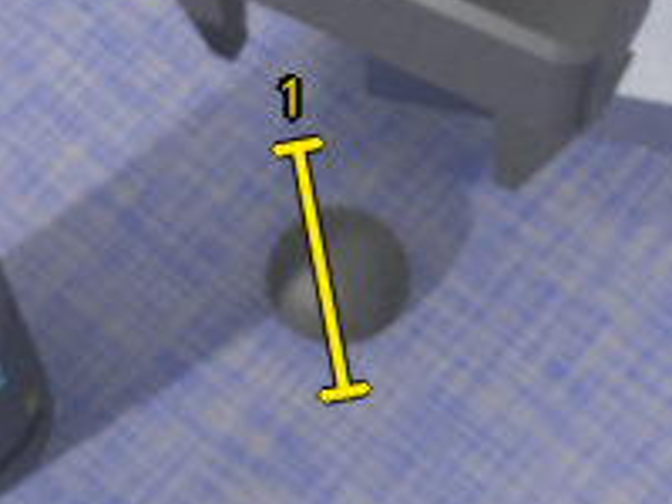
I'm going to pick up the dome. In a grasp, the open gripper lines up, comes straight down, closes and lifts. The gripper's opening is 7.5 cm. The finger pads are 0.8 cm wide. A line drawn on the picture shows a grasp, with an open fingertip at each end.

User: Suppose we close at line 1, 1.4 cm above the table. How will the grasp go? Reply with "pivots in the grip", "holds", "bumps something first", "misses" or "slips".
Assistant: slips
